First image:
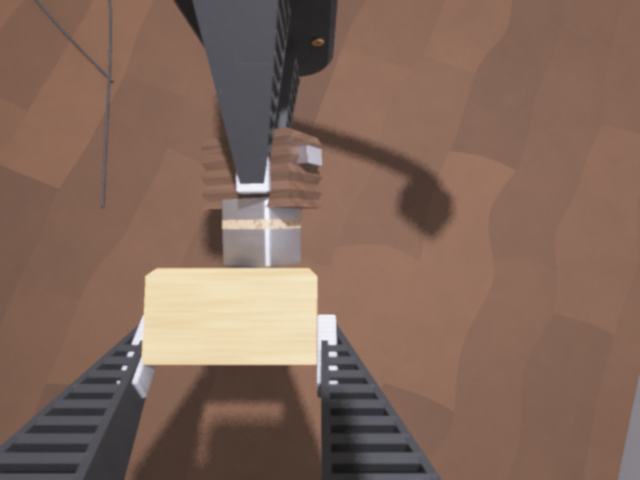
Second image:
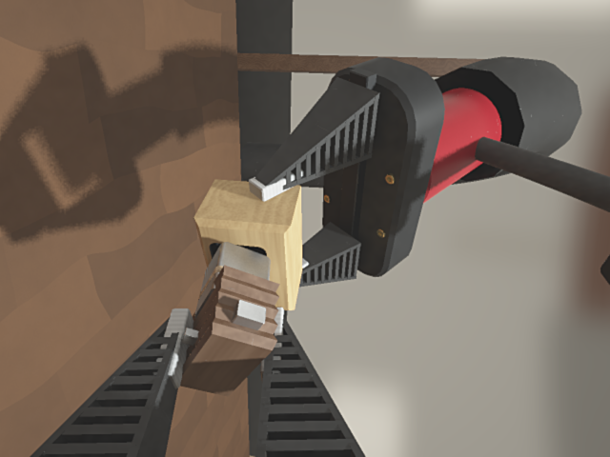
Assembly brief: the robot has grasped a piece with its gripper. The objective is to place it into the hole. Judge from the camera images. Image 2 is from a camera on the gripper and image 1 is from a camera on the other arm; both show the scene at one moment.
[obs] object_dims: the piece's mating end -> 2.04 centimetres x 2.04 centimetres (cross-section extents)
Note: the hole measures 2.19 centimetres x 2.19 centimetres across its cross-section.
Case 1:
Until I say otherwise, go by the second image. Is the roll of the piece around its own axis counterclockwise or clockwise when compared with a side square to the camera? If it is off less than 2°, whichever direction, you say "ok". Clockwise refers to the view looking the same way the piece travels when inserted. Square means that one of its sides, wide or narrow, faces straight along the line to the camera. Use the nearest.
Clockwise

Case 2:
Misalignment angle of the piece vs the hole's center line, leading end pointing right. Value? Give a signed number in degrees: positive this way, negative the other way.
-8

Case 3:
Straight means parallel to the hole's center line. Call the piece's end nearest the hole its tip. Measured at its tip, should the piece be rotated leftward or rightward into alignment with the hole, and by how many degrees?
Rightward, 8°

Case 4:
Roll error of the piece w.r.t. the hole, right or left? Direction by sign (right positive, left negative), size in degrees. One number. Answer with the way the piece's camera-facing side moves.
30

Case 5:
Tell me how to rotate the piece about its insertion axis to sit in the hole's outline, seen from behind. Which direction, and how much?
Counterclockwise, 30 degrees

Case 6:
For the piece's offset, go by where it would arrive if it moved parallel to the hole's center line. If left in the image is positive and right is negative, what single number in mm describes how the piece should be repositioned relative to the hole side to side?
-1 mm

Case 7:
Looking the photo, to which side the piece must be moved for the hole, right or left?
Right

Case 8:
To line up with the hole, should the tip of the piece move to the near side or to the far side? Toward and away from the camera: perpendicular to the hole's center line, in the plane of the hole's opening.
Far side

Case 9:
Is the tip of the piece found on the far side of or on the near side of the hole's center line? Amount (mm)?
Near side, 2 mm

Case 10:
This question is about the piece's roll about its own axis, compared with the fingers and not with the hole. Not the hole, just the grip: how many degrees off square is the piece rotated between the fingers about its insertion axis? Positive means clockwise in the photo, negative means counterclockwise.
30°

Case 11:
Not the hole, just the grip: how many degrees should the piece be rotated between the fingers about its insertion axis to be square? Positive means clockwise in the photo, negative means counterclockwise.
-30°
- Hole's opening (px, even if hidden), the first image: x=255, y=270
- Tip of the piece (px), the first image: x=263, y=264
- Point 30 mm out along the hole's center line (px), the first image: x=257, y=186
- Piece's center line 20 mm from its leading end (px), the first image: x=262, y=207
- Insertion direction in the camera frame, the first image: [0.00, 0.99, -0.11]
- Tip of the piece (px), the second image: x=237, y=264
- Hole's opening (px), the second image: x=240, y=265
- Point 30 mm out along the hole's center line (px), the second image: x=217, y=328
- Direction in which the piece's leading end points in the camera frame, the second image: [-0.01, -0.67, 0.74]
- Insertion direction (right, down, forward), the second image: [0.13, -0.66, 0.74]
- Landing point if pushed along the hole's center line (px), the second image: x=239, y=260
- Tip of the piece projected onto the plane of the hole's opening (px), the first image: x=263, y=270
